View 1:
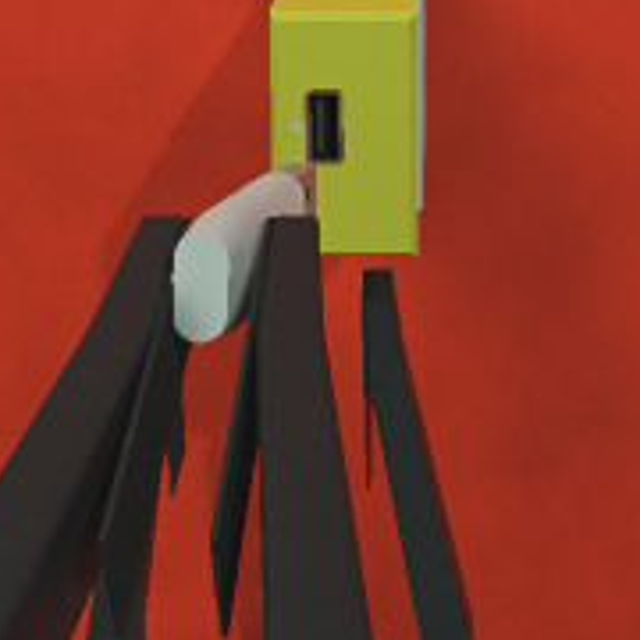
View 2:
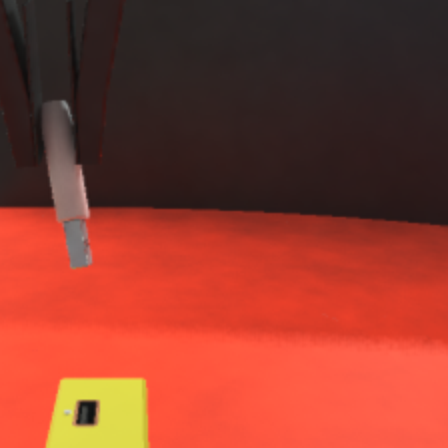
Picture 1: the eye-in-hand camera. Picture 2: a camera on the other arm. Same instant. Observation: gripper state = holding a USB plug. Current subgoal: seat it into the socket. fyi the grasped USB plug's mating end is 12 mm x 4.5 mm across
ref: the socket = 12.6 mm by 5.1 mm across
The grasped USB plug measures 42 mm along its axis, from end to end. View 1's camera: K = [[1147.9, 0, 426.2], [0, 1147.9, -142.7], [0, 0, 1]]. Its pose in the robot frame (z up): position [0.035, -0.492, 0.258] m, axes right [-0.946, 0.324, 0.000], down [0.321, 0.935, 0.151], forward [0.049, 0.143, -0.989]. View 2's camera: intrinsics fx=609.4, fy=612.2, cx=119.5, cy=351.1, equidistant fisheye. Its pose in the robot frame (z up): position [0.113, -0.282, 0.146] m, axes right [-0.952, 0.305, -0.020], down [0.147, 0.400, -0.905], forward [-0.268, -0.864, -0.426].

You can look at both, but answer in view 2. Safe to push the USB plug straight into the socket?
No. Tilt the USB plug's rear end 8 degrees to the right and 14 degrees toward the viewer, pivoting on its tip. Move the USB plug 0.7 mm to the left and 4.4 mm toward the viewer. Then guide it straight in.
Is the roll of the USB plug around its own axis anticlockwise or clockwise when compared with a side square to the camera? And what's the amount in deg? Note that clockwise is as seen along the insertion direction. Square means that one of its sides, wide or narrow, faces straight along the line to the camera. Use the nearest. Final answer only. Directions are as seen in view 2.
Clockwise, 7 degrees
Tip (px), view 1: (301, 205)
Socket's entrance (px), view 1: (324, 127)
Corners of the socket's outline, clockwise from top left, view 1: (309, 94), (338, 94), (338, 160), (311, 160)
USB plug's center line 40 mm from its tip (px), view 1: (207, 281)
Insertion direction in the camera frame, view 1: [0.00, -0.15, 0.99]
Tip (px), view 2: (82, 266)
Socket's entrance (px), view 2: (86, 412)
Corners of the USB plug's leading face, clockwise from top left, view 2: (70, 269), (76, 266), (92, 263), (88, 266)
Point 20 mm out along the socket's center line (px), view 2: (83, 346)
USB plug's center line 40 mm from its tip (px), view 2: (55, 113)
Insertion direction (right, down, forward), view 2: [0.02, 0.90, 0.43]
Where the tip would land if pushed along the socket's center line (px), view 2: (88, 404)
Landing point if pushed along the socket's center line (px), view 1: (325, 104)
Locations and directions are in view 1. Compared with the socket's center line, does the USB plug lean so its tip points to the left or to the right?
Right
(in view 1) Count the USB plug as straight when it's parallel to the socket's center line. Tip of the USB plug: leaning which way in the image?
Right
